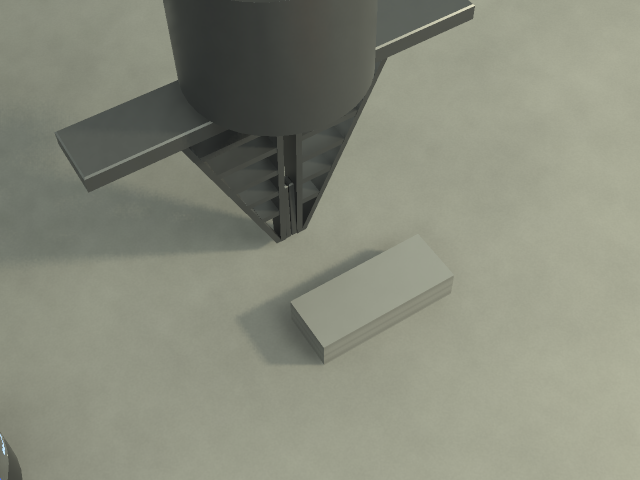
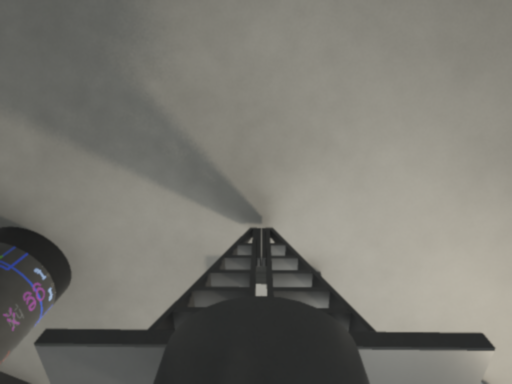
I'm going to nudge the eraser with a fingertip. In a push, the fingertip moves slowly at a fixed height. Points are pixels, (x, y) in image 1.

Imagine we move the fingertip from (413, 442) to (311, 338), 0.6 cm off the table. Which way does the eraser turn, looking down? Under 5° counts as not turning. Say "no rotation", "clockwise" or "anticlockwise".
clockwise
